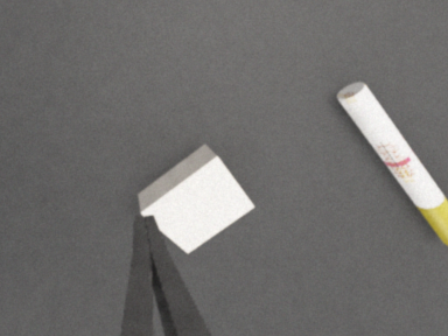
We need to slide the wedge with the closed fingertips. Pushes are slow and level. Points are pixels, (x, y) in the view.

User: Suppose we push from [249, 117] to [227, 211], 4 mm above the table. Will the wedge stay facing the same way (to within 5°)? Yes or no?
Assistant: No
